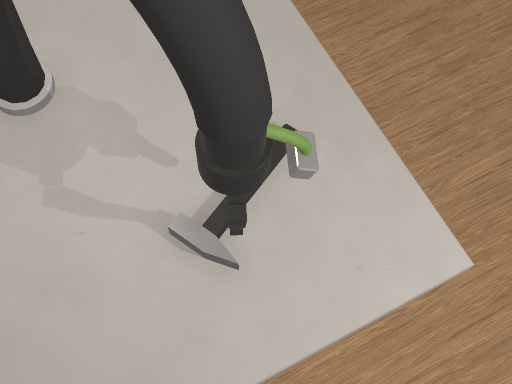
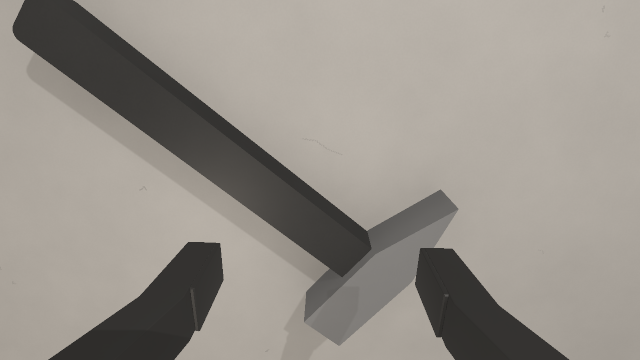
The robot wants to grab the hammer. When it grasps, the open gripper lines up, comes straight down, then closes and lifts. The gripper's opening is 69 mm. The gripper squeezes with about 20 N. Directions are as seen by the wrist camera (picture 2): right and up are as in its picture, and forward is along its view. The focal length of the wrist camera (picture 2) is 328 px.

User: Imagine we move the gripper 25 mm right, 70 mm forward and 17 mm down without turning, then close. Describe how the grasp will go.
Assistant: It's held firmly, and lifts cleanly.
